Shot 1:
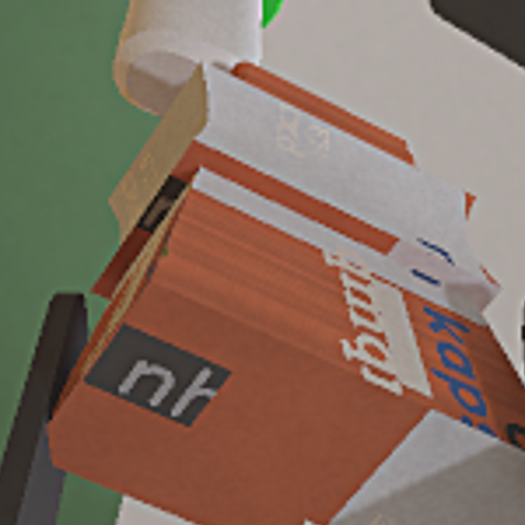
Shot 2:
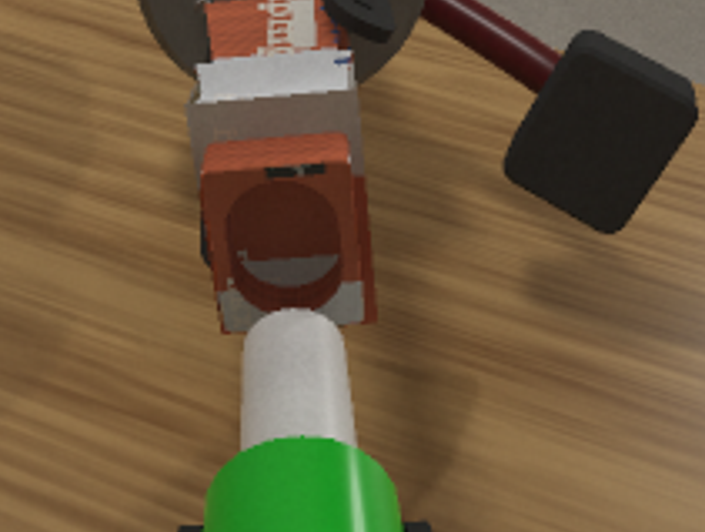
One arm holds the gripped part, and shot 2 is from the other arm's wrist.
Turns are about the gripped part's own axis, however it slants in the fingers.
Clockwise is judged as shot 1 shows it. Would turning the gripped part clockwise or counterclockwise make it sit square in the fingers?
Counterclockwise

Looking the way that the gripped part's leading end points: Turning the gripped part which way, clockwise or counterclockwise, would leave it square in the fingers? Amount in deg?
Counterclockwise, 32 degrees

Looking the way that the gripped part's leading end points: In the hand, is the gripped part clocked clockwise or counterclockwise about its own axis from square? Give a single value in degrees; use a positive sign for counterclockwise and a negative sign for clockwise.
-32

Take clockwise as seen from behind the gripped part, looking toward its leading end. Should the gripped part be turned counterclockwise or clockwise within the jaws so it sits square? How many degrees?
Counterclockwise, 32 degrees

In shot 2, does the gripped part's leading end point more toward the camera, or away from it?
Toward
